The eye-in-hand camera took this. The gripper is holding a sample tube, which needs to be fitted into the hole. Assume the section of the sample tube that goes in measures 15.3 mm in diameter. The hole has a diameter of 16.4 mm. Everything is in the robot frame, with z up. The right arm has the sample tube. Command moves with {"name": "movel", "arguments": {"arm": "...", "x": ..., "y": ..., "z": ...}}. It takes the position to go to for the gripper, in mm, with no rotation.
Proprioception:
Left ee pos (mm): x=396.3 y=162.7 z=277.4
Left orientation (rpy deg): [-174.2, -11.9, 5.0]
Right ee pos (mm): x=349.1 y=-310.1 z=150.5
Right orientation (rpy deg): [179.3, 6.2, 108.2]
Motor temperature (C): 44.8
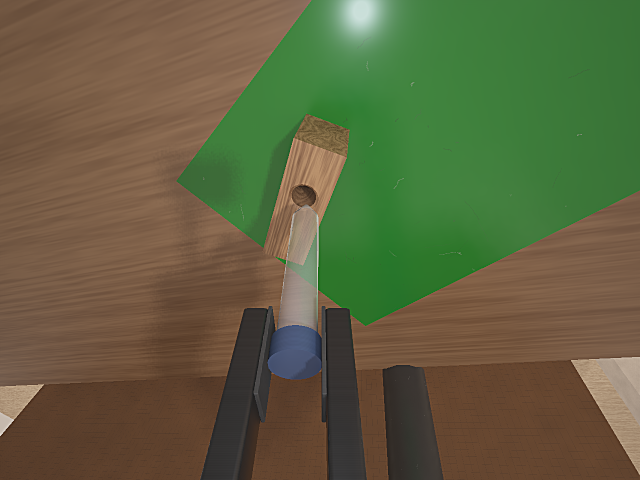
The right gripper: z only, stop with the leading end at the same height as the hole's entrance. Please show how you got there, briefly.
Now at x=349.1 y=-310.1 z=150.5
Move by x=0.0 y=0.0 z=-12.5
x: 349.1 + 0.0 = 349.1
y: -310.1 + 0.0 = -310.1
z: 150.5 - 12.5 = 138.0
So: {"name": "movel", "arguments": {"arm": "right", "x": 349.1, "y": -310.1, "z": 138.0}}
